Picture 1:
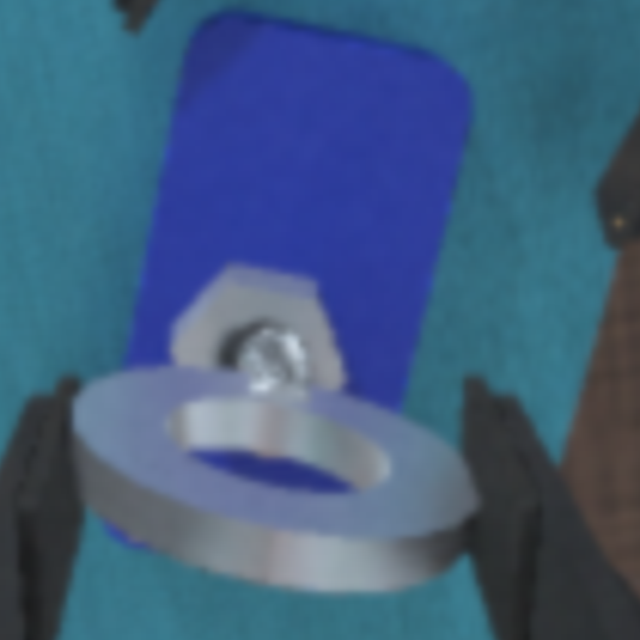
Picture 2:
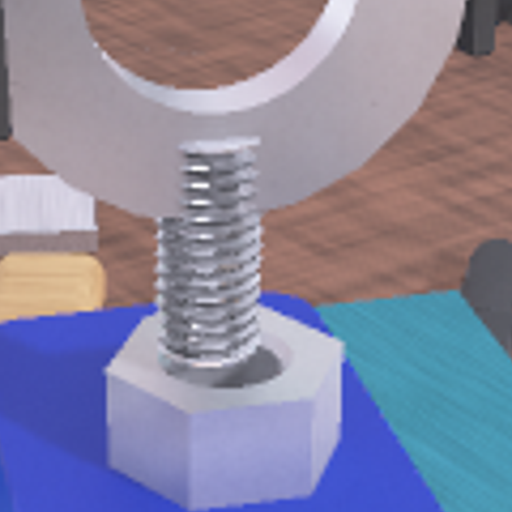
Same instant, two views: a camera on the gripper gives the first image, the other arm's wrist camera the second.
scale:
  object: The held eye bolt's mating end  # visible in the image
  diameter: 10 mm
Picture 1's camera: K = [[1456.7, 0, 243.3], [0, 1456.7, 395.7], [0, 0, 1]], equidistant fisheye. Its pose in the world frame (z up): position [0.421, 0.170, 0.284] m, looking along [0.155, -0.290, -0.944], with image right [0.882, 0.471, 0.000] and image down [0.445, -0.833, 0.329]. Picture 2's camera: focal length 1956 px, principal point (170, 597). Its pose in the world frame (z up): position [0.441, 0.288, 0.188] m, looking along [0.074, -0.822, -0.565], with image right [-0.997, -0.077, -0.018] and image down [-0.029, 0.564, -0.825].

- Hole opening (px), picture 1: (258, 365)
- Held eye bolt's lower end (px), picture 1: (275, 364)
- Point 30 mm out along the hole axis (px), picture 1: (260, 446)
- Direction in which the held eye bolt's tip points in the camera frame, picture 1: [0.03, -0.33, 0.94]
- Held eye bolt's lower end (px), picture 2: (206, 346)
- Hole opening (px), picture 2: (225, 356)
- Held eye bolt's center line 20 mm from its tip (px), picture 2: (211, 146)
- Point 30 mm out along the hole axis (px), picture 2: (224, 52)
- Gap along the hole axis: 1.9 mm
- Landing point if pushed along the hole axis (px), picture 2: (206, 363)
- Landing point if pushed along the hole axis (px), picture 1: (275, 360)
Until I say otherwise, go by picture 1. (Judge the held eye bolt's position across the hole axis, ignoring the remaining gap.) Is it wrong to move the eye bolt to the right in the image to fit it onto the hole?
Yes
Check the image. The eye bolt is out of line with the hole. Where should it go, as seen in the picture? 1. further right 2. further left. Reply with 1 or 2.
2
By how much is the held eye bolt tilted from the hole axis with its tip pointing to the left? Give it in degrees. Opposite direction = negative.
-2
